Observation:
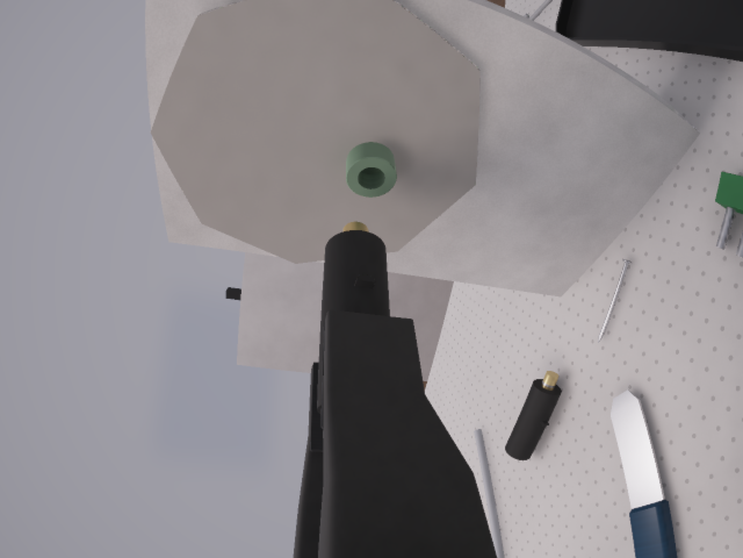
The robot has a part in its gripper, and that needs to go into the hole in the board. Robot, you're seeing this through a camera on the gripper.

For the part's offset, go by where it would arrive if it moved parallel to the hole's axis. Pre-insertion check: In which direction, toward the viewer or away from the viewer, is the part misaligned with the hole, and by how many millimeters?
Away from the viewer, 9 mm

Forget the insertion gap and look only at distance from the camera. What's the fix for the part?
Move it toward the camera.

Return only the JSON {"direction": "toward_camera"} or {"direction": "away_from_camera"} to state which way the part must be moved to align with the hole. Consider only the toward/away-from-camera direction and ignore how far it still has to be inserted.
{"direction": "toward_camera"}

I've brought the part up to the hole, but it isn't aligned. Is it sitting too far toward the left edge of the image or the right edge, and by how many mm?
The left edge, 7 mm

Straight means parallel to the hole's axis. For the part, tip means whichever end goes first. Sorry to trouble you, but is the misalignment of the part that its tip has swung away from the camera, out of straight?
No
